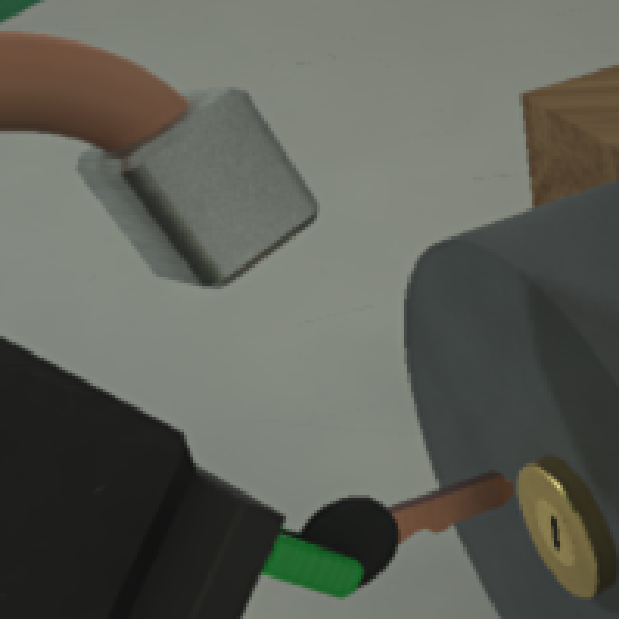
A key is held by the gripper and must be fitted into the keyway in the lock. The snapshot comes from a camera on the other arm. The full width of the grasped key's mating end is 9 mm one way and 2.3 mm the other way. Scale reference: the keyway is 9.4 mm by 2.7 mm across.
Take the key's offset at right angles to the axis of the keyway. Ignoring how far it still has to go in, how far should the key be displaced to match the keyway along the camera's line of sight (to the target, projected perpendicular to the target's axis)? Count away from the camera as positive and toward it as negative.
+8 mm

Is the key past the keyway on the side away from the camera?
No

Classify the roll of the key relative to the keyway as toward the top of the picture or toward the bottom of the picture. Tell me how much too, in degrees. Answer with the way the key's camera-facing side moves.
Can't tell exactly from this view: probably between 14 degrees up and 19 degrees down. I'd look again from closer, or from another side.

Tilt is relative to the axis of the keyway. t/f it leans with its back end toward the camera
true

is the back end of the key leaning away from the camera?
no

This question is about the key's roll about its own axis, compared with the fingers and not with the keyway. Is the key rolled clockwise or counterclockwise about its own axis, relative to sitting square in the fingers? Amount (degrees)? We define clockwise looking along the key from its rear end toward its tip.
Unclear from this view: probably between 22 degrees clockwise and 11 degrees counterclockwise. I'd look again from closer, or from another side.

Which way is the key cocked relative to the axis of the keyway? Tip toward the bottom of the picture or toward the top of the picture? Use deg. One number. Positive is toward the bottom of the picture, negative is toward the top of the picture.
5

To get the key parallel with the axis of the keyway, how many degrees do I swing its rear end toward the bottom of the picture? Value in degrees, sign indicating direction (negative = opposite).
5
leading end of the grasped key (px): [510, 486]
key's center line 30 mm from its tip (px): [368, 537]
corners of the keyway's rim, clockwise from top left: [549, 512], [556, 519], [560, 553], [553, 545]
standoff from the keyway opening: 7 mm
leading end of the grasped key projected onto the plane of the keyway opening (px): [541, 472]
